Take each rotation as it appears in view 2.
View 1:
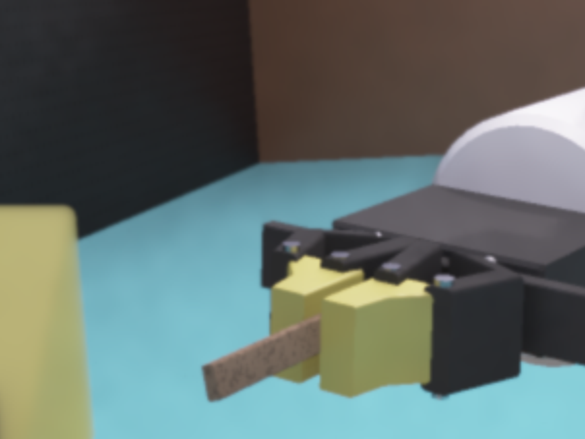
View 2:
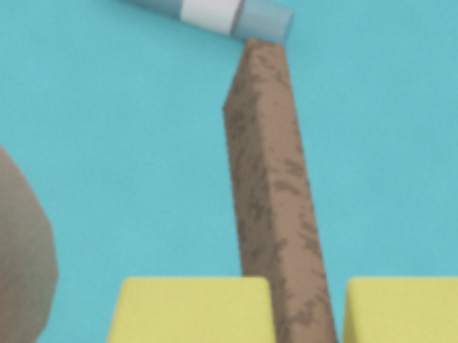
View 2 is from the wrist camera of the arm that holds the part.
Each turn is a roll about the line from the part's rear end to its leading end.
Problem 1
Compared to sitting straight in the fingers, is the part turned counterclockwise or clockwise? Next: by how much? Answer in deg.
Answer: 15° clockwise
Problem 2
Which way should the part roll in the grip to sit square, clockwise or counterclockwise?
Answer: Counterclockwise
